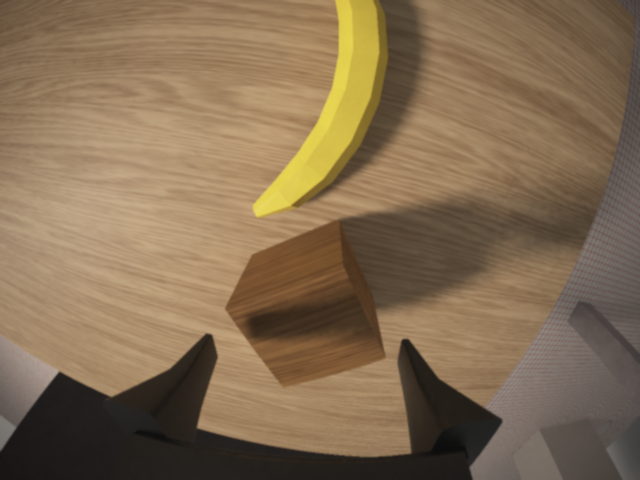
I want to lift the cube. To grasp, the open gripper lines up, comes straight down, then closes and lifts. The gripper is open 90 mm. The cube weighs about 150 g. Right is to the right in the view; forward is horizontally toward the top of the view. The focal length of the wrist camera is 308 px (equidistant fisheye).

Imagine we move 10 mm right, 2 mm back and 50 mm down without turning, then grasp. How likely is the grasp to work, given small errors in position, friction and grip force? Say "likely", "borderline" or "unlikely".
unlikely
